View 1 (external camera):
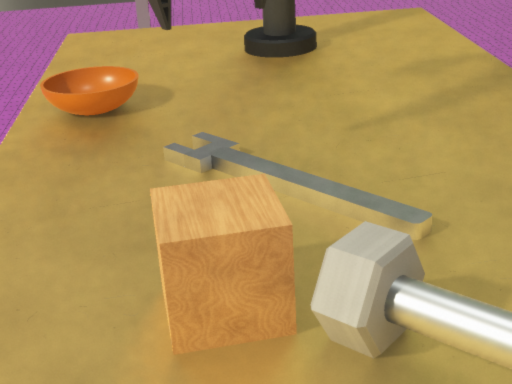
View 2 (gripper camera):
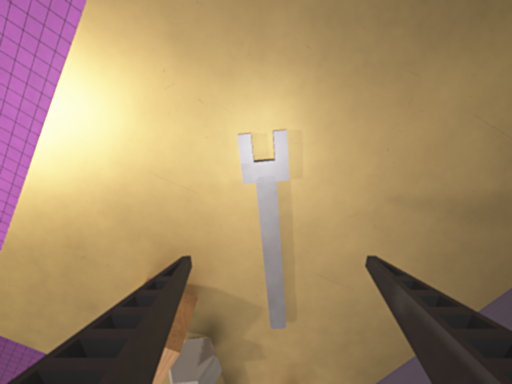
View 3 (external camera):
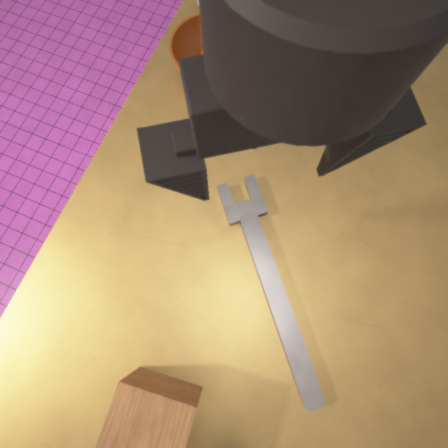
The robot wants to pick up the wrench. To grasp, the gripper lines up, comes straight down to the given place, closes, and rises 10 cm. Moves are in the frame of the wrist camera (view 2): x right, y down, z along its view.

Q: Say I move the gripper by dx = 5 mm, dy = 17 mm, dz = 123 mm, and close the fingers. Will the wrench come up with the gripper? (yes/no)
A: yes
